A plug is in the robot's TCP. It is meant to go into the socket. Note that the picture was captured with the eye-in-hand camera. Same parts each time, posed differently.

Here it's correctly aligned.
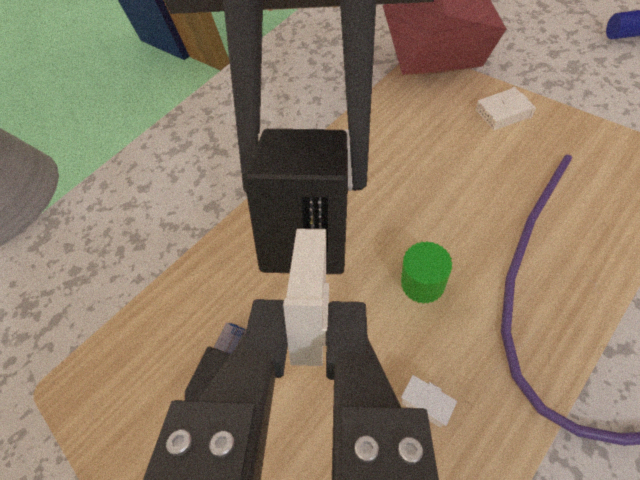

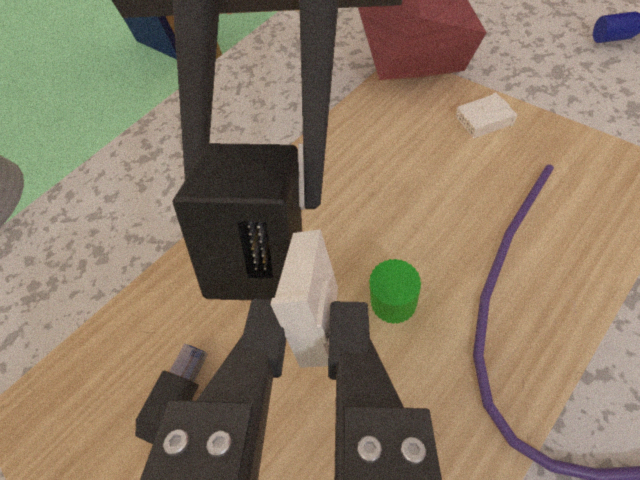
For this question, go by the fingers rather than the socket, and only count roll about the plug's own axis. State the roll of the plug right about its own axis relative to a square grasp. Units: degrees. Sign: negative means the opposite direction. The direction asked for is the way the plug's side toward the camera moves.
-14
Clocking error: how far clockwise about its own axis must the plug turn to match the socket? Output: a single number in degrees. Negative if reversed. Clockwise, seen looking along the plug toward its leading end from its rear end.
14
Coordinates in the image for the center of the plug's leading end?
[316, 261]
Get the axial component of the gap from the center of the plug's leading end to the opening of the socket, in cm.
0.20

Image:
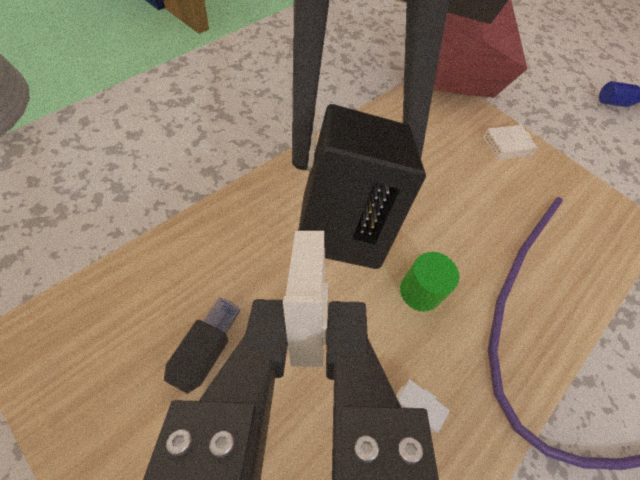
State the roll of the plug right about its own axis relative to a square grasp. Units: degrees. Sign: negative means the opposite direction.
-1
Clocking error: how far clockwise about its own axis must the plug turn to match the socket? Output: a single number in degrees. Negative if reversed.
15
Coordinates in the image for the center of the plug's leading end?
[311, 260]
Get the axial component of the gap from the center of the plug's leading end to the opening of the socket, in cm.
1.59

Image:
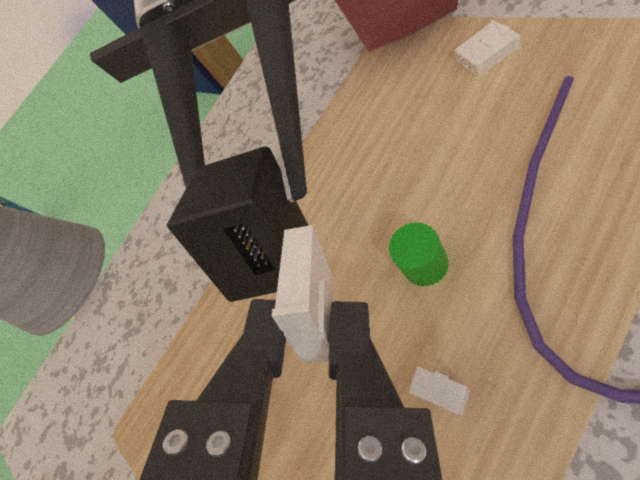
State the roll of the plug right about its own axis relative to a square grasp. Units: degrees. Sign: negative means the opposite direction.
-14
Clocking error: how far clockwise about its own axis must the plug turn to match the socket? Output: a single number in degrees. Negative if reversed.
-5
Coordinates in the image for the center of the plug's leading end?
[310, 253]
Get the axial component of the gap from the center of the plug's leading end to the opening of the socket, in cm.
1.17

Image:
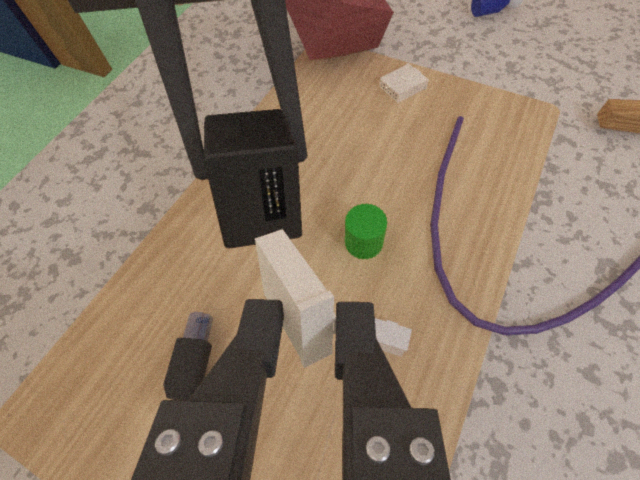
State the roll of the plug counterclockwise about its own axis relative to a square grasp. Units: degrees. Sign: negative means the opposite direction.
-1
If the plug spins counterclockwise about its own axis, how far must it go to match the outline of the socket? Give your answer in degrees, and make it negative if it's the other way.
0
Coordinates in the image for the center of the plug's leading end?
[272, 262]
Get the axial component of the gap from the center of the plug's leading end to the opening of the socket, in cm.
3.93

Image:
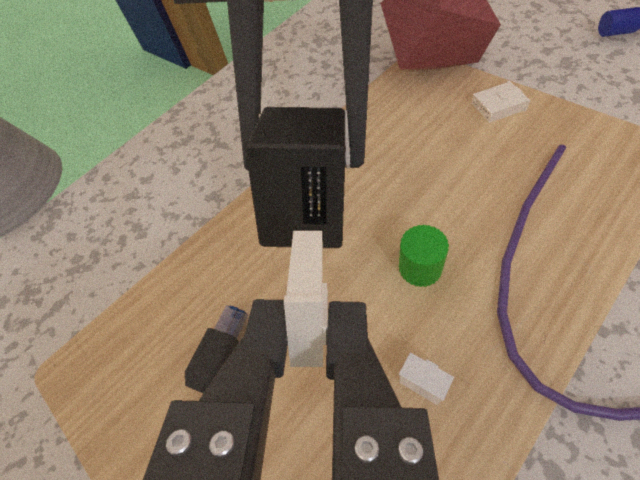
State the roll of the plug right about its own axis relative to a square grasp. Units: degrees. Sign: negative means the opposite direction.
0
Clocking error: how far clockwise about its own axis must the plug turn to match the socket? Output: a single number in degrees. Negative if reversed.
0
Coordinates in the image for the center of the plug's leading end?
[309, 261]
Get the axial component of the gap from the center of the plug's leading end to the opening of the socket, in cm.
2.63

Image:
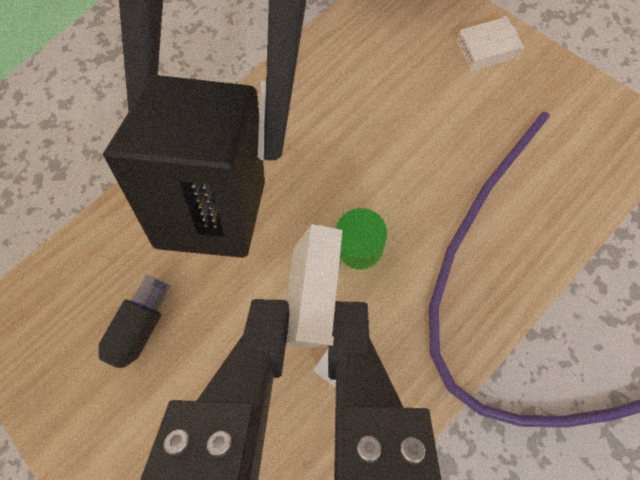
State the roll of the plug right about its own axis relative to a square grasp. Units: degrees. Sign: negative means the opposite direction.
17
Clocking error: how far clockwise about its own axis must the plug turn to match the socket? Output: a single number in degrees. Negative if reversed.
-14
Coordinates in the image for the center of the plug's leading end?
[315, 239]
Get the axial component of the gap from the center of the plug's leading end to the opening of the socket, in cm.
0.54

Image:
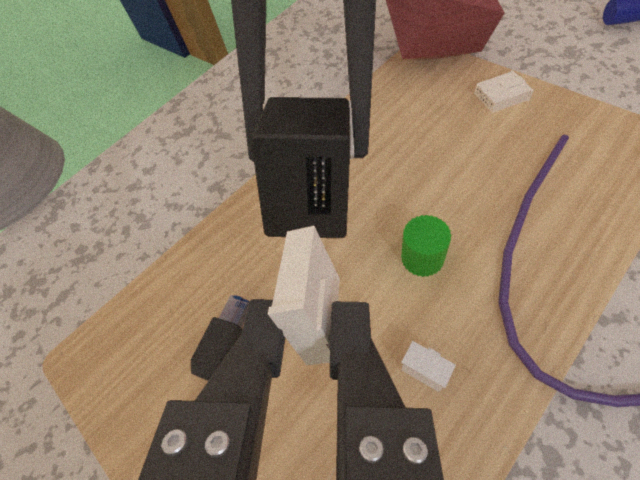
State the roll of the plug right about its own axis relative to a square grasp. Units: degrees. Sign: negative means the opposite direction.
-19
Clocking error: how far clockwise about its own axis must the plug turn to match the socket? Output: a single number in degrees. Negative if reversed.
19
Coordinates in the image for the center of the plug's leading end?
[314, 255]
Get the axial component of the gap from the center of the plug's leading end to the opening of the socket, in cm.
2.97
